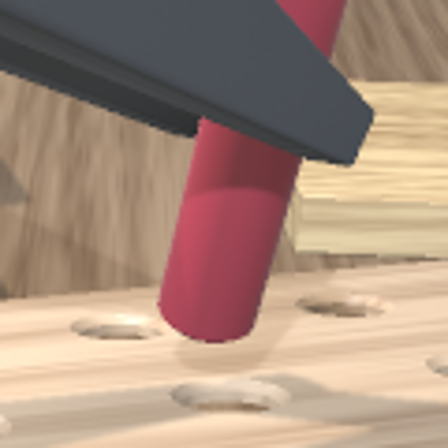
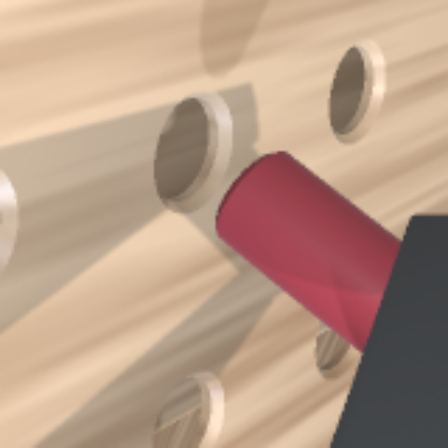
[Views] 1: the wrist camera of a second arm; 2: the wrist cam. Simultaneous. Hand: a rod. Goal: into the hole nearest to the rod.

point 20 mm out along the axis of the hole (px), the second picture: [352, 195]
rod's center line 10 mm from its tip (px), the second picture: [321, 249]
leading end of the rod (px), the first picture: [205, 317]
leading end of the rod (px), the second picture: [247, 190]
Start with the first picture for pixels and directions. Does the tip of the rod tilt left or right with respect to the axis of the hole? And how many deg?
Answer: 11 degrees left
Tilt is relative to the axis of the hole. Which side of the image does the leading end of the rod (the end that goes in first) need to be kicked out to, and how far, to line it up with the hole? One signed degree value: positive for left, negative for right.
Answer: -11°
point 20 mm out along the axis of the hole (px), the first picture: [234, 225]
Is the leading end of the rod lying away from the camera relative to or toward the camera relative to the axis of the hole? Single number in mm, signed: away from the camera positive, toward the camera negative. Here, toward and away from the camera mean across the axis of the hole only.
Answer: -2.5
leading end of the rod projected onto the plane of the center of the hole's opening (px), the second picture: [172, 168]
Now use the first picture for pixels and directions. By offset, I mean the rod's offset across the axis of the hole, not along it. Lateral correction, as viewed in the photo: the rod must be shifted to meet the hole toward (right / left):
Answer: Right
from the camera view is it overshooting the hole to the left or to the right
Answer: to the left
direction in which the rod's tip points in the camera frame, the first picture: [-0.13, 0.77, 0.62]
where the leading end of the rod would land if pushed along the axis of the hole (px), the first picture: [203, 400]
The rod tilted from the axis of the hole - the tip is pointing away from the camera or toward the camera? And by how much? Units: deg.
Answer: 22 degrees away
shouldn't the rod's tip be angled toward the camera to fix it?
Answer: yes
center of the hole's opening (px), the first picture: [230, 395]
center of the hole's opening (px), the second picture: [194, 152]
